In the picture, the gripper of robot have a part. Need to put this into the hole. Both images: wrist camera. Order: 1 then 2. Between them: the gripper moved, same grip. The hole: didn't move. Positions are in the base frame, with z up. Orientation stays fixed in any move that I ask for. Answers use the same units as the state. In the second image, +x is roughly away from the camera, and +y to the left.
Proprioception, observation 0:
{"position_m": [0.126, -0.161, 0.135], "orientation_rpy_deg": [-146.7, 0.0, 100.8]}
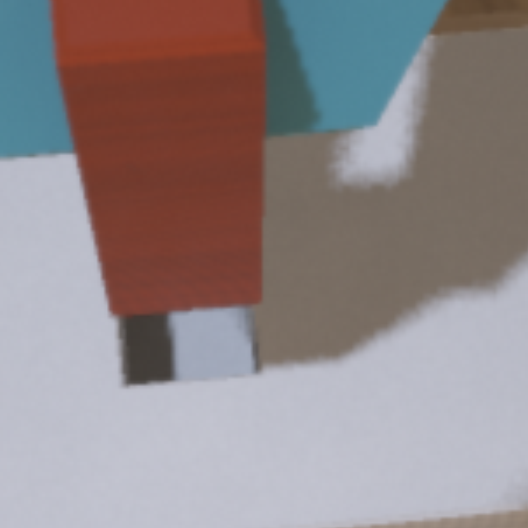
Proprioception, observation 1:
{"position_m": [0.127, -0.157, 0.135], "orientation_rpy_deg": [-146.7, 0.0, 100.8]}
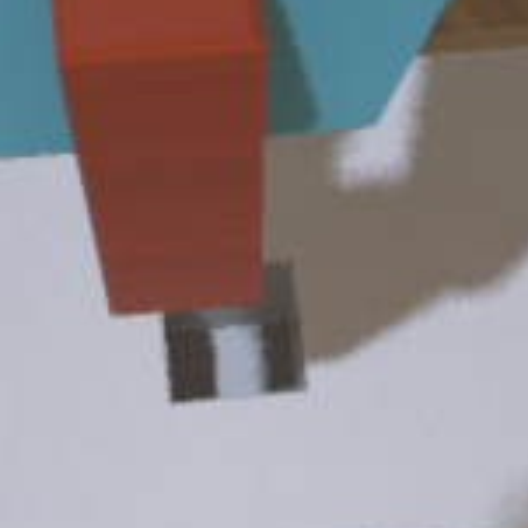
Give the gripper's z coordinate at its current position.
0.135 m
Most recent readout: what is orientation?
[-146.7, 0.0, 100.8]
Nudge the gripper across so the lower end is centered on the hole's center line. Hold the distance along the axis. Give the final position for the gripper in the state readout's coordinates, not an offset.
[0.129, -0.160, 0.135]
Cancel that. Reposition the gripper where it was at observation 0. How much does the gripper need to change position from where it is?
[-0.001, -0.004, 0.000]
